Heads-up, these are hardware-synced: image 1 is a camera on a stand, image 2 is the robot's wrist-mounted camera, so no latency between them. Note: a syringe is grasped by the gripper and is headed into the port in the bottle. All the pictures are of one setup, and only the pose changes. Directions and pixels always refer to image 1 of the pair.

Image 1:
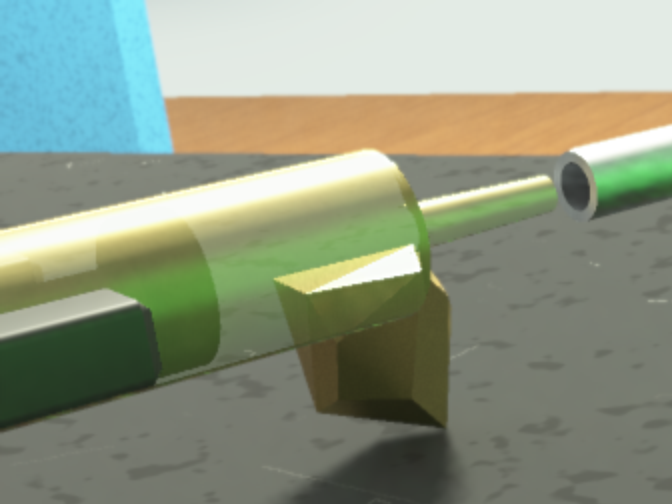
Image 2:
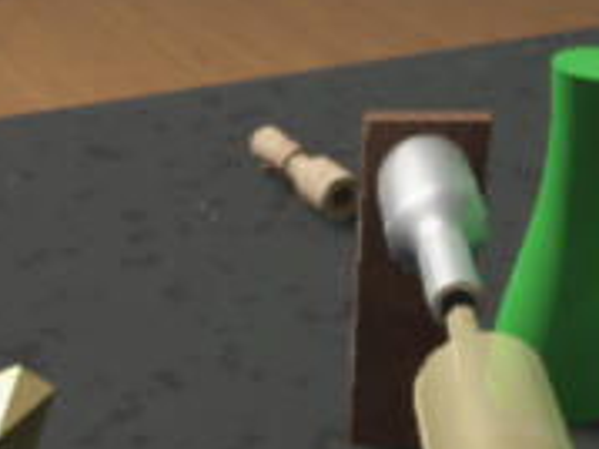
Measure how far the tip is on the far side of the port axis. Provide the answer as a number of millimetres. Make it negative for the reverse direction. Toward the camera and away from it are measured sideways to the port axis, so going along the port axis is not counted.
0.0
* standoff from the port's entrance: 4.6 mm

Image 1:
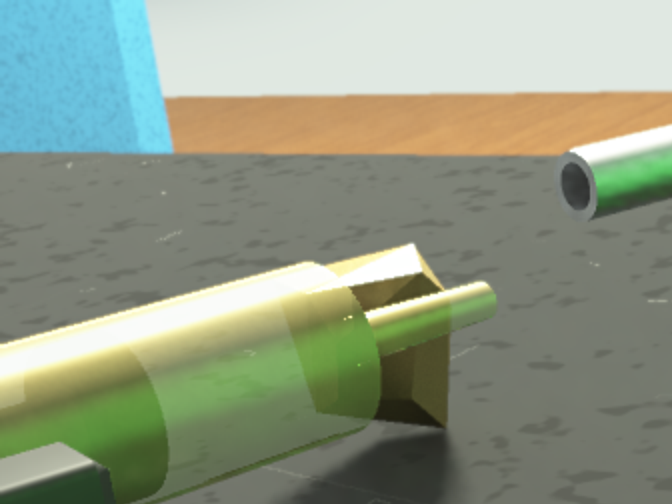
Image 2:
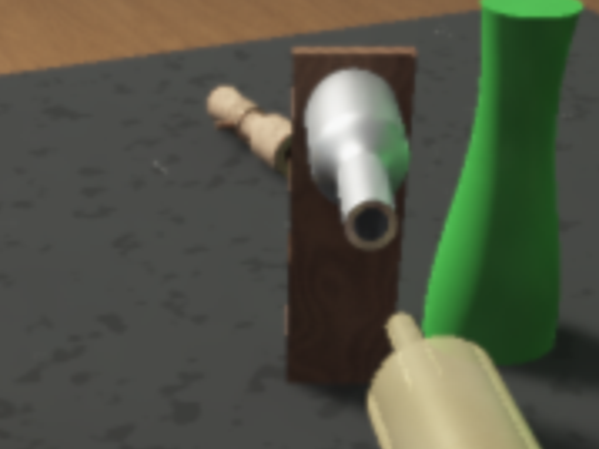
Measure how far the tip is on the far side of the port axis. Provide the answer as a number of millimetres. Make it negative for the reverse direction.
-1.4
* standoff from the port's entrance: 18.7 mm

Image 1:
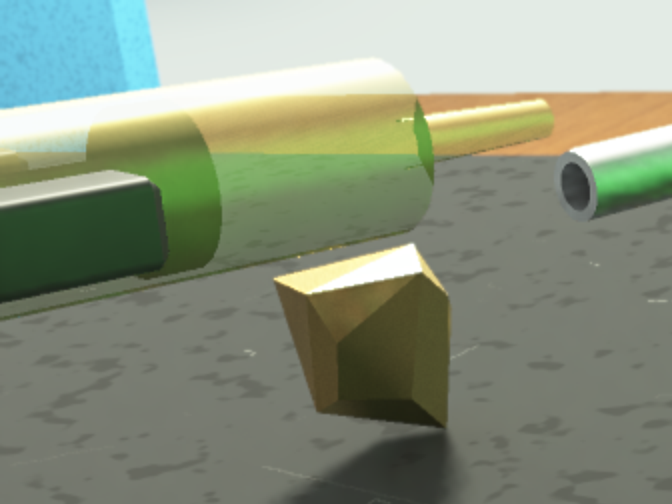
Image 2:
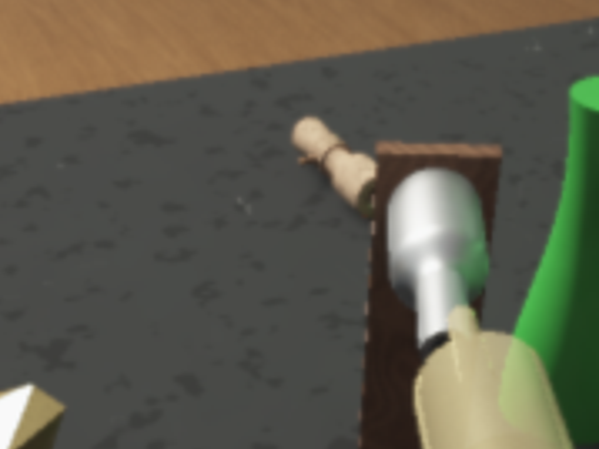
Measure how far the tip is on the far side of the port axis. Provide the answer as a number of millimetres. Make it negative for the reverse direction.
-3.5
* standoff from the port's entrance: 5.0 mm

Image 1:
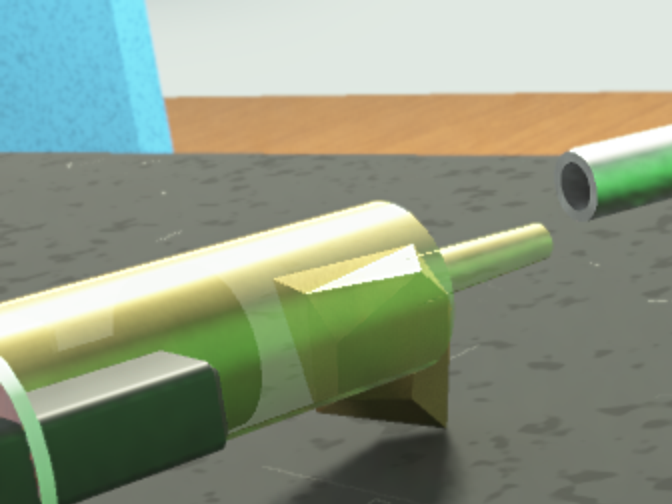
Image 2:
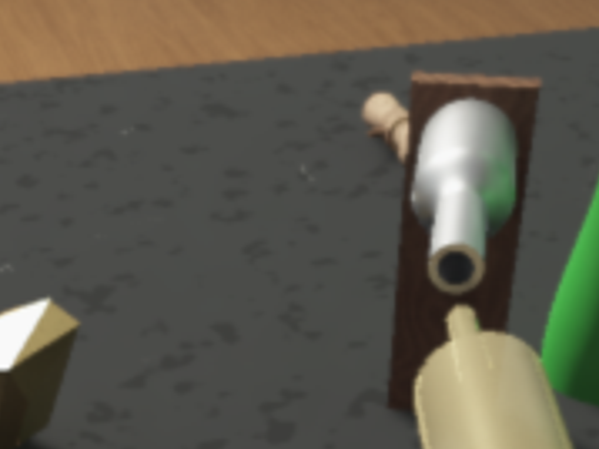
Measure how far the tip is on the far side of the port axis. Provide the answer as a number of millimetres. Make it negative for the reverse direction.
-0.3
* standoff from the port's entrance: 7.7 mm
